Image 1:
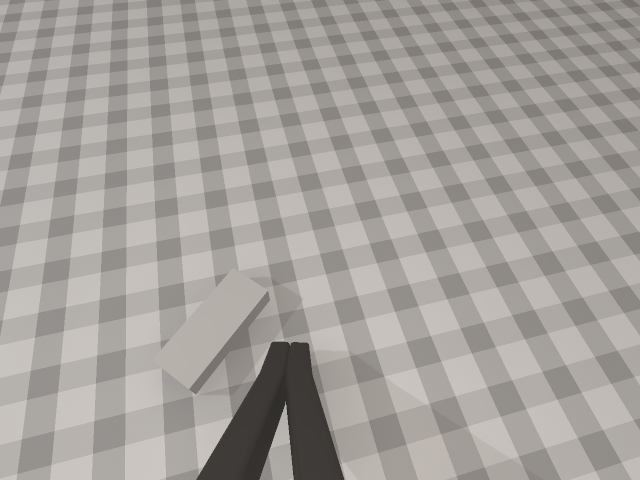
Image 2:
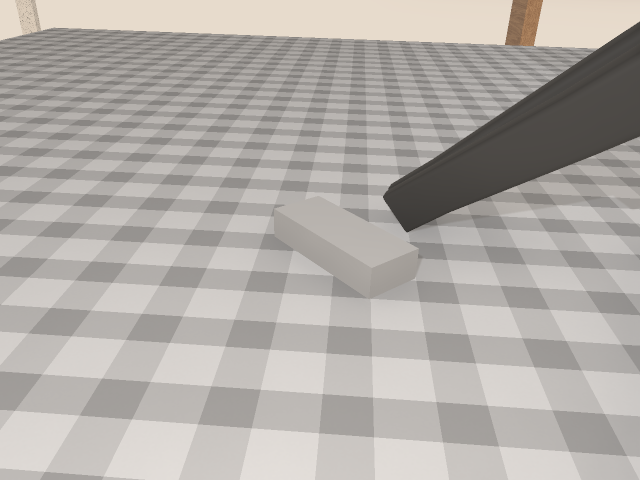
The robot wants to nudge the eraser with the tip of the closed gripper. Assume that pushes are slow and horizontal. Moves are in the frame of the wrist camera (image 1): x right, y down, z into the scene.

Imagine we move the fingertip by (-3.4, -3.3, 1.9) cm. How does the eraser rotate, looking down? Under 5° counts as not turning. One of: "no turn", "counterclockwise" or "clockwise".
counterclockwise
